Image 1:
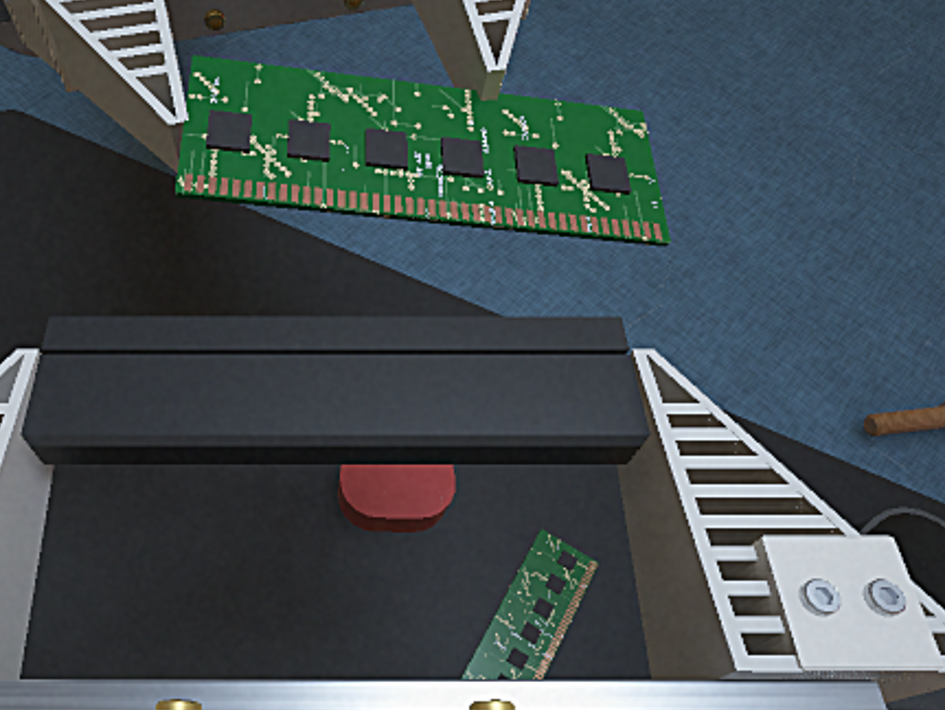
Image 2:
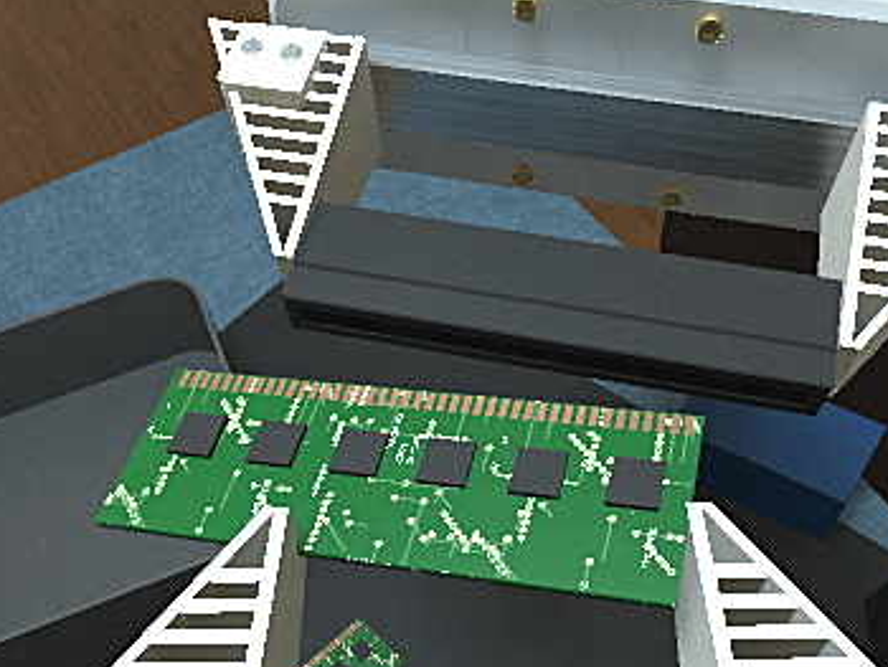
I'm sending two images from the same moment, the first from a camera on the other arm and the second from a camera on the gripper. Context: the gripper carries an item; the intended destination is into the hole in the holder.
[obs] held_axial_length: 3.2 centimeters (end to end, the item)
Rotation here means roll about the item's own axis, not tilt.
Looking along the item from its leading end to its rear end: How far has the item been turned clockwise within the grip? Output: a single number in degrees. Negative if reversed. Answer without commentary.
7

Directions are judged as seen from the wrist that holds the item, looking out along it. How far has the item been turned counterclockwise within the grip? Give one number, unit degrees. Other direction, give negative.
7

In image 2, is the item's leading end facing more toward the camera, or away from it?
away

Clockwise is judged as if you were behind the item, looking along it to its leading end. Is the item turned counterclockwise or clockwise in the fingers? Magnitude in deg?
7° counterclockwise
